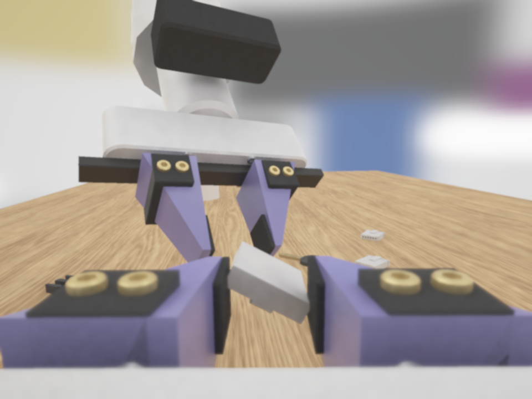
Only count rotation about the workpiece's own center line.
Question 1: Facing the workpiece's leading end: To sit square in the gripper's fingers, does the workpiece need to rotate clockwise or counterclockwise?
Clockwise

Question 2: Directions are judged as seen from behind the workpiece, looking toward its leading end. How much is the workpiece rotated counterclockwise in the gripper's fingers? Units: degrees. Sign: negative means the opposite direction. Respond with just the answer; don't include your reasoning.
-28
